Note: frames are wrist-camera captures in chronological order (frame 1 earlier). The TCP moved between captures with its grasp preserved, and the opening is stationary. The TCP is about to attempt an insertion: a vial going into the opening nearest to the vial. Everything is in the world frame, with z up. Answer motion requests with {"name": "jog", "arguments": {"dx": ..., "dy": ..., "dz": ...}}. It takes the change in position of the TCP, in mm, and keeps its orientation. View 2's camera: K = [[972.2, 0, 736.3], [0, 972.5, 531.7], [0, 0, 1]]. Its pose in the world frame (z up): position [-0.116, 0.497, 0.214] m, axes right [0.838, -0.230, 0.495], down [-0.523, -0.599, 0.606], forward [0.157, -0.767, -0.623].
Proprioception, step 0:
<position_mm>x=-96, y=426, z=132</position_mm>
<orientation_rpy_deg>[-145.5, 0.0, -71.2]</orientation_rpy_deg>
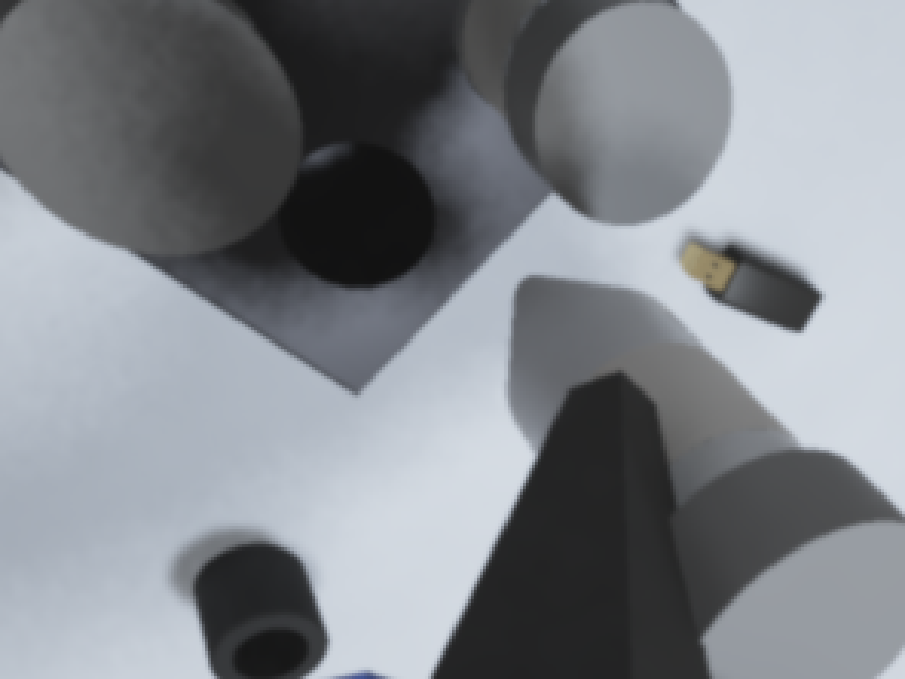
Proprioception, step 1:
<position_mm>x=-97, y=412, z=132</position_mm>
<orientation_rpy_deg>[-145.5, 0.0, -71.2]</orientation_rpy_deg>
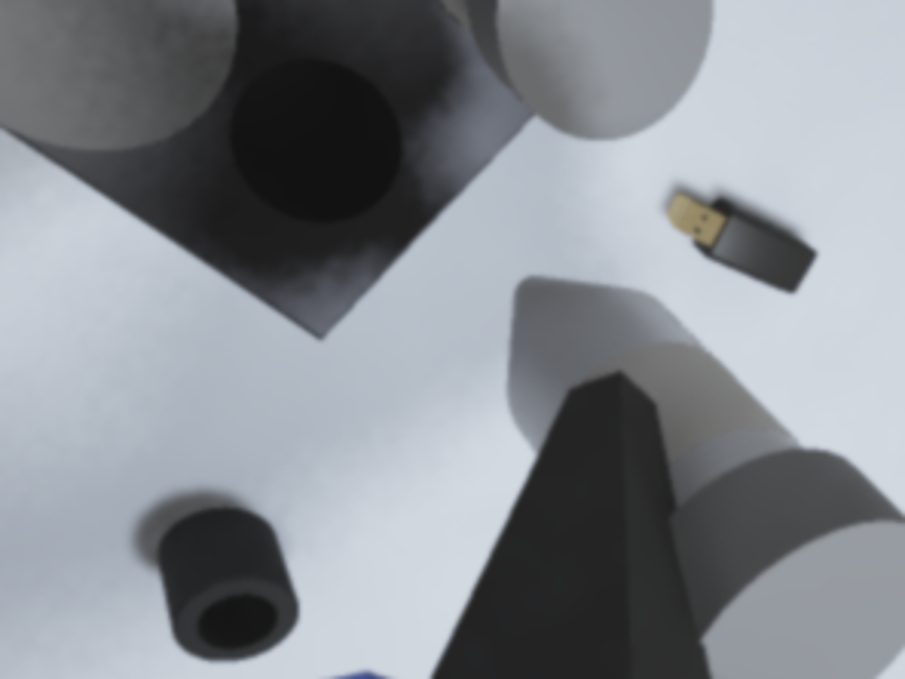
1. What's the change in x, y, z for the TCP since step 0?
x=-1, y=-14, z=0
